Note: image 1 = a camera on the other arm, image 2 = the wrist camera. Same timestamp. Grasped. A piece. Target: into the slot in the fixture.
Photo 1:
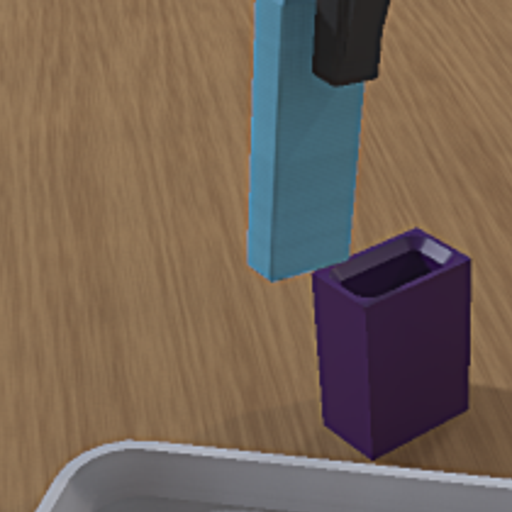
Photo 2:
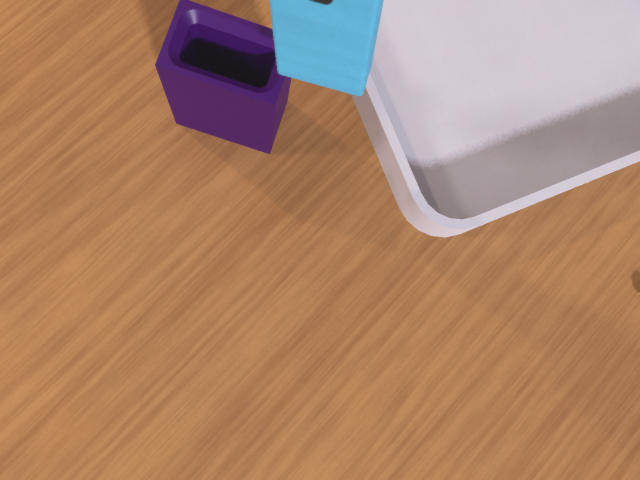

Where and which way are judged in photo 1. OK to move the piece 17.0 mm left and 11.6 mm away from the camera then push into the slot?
No. That move goes the wrong way. Swing the piece's top 7.5° left and 2.1° toward the camera, pivoting on its tip. Move the piece 17.0 mm right and 11.6 mm away from the camera. Then push it straight in.
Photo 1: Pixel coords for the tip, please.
(298, 265)
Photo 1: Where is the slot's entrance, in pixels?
(392, 265)
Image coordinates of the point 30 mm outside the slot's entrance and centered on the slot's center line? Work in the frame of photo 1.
(387, 110)
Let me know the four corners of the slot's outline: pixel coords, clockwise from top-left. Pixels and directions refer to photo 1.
(335, 273), (415, 238), (447, 257), (367, 294)
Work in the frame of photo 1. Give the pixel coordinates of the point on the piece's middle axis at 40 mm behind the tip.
(312, 34)
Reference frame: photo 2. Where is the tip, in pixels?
(324, 70)
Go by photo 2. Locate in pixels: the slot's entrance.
(227, 51)
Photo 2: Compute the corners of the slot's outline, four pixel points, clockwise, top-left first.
(190, 15), (279, 46), (265, 86), (175, 56)
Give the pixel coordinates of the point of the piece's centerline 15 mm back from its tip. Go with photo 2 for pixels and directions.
(325, 26)
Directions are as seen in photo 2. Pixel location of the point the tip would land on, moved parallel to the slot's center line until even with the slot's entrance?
(319, 86)
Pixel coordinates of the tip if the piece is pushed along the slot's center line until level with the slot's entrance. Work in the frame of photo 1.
(301, 302)
